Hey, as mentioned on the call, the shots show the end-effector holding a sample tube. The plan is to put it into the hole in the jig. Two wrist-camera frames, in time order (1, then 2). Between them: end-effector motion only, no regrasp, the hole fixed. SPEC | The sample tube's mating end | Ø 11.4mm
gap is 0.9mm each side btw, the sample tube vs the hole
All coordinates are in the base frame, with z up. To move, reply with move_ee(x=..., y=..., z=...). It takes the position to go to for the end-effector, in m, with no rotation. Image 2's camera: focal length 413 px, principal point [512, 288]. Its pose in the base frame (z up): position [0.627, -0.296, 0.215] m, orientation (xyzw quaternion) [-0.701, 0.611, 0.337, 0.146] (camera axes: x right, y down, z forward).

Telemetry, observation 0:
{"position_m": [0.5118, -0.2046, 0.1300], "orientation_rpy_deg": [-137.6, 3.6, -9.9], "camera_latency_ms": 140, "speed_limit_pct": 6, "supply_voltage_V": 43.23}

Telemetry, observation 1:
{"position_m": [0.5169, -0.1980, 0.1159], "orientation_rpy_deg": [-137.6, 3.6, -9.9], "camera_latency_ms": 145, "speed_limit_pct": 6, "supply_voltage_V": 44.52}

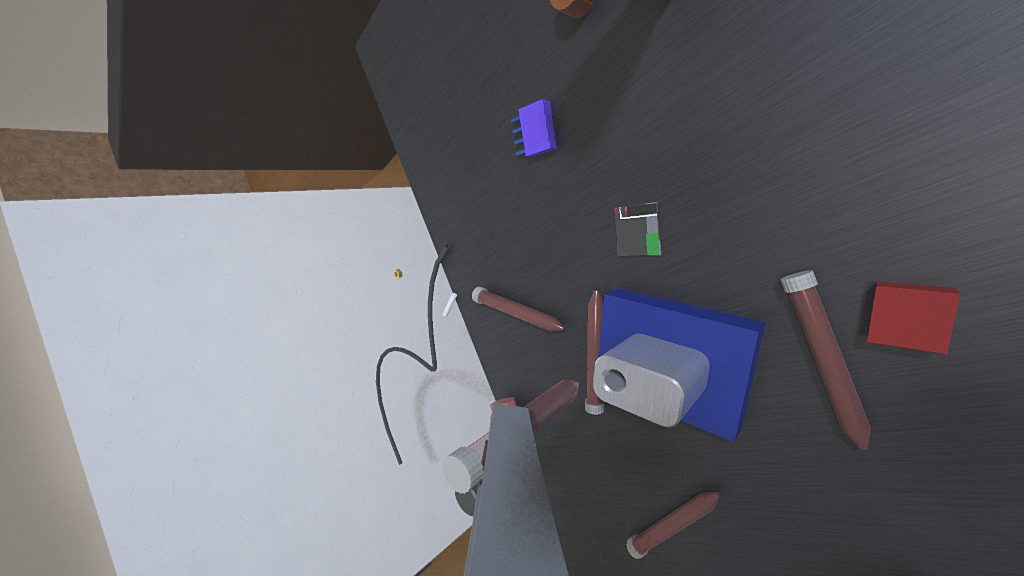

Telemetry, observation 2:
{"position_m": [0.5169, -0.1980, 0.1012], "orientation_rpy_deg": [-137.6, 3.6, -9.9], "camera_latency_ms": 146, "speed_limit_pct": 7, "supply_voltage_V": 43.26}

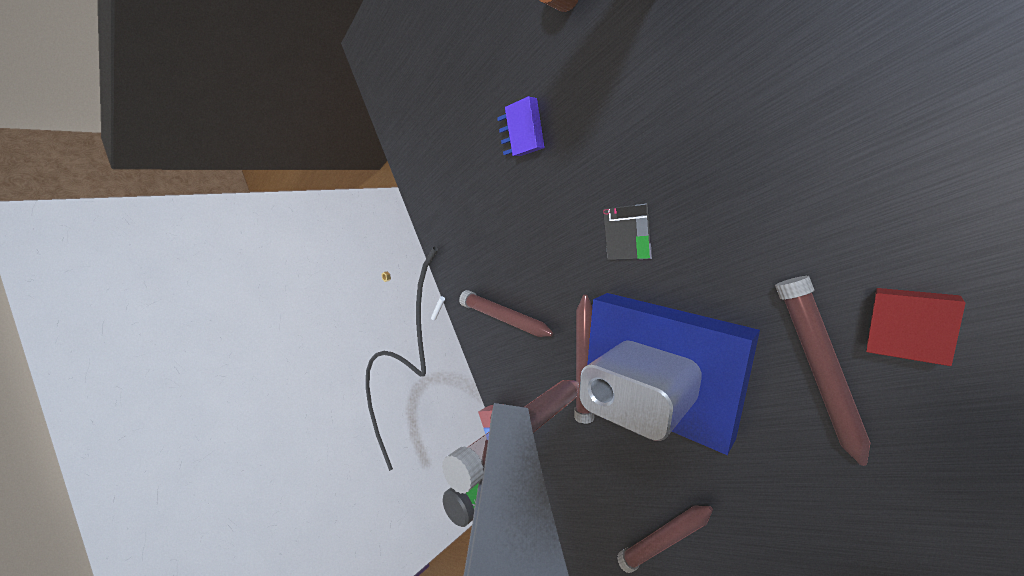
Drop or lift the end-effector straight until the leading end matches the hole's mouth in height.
move_ee(x=0.5169, y=-0.1980, z=0.0967)

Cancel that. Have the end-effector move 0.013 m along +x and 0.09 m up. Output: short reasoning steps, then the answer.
Now at [0.5169, -0.1980, 0.1012]
Move by [0.0130, 0.0000, 0.0900]
x: 0.5169 + 0.0130 = 0.5299
y: -0.1980 + 0.0000 = -0.1980
z: 0.1012 + 0.0900 = 0.1912
Final answer: move_ee(x=0.5299, y=-0.1980, z=0.1912)

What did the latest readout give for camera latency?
146 ms

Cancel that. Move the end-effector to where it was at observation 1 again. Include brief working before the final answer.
Now at [0.5169, -0.1980, 0.1012]
Move by [0.0000, 0.0000, 0.0147]
x: 0.5169 + 0.0000 = 0.5169
y: -0.1980 + 0.0000 = -0.1980
z: 0.1012 + 0.0147 = 0.1159
Final answer: move_ee(x=0.5169, y=-0.1980, z=0.1159)
